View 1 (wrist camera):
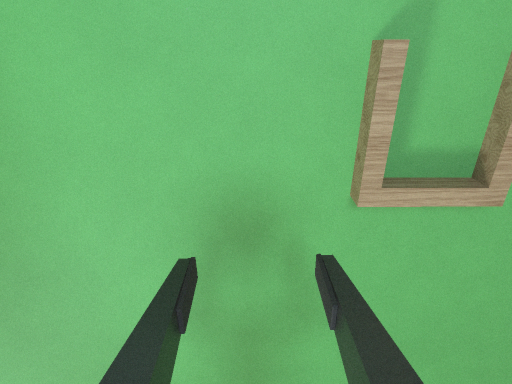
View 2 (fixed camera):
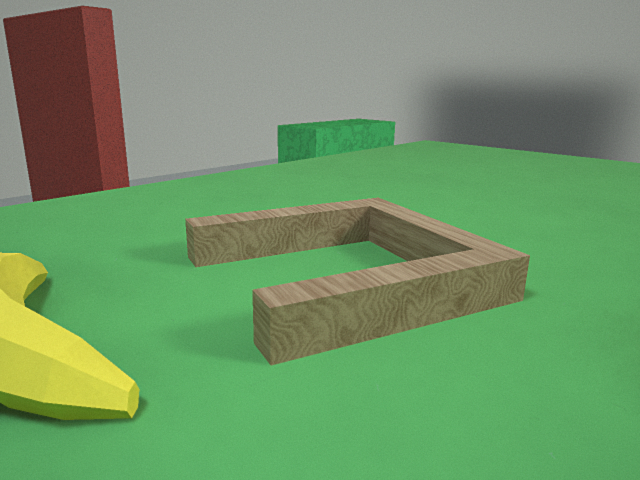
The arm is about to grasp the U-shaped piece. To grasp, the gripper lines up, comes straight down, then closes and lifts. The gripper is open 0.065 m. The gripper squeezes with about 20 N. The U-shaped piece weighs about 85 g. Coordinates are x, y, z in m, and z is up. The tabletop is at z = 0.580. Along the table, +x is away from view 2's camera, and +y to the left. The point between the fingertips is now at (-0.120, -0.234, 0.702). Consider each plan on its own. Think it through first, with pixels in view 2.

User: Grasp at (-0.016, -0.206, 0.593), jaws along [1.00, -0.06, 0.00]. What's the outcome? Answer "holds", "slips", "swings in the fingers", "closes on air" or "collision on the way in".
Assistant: Open fingertips: (532, 288) and (492, 242)
Their height above the table: 0.013 m
Way in: clear.
The fingers overlap it by 0.010 m from their tips.
They meet a corner or a slope.
That's too steep for friction to hold.
Answer: slips

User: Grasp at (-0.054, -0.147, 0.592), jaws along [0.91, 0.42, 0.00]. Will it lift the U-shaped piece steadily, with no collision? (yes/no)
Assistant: Open fingertips: (366, 266) and (453, 324)
Their height above the table: 0.012 m
Way in: clear.
The fingers overlap it by 0.011 m from their tips.
Width at the pads: 0.017 m
Once gripped, the pads press on it head-on.
Weight: about 85 g
Center of mass: (364, 252), 0.055 m horizontally from the middle of where it's gripped
The pads can hold that.
Answer: yes

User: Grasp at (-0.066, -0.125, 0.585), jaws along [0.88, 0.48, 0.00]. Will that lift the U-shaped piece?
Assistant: Open fingertips: (316, 290) and (402, 355)
Their height above the table: 0.005 m
Way in: clear.
The fingers overlap it by 0.018 m from their tips.
Width at the pads: 0.017 m
Once gripped, the pads press on it head-on.
Weight: about 85 g
Center of mass: (364, 252), 0.066 m horizontally from the middle of where it's gripped
The pads can hold that.
Answer: Yes

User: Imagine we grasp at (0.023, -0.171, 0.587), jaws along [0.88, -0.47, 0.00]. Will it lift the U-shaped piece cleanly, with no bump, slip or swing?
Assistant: Open fingertips: (404, 263) and (438, 232)
Their height above the table: 0.007 m
Way in: clear.
The fingers overlap it by 0.016 m from their tips.
Width at the pads: 0.029 m
Once gripped, the pads press on it head-on.
Weight: about 85 g
Center of mass: (364, 252), 0.042 m horizontally from the middle of where it's gripped
The pads can hold that.
Answer: Yes

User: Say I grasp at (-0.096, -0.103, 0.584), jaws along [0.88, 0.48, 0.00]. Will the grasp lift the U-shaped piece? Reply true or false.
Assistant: Open fingertips: (264, 321) and (347, 410)
Their height above the table: 0.004 m
Way in: clear.
The fingers overlap it by 0.019 m from their tips.
Width at the pads: 0.018 m
Once gripped, the pads press on it head-on.
Weight: about 85 g
Center of mass: (364, 252), 0.089 m horizontally from the middle of where it's gripped
The pads can hold that.
Answer: true
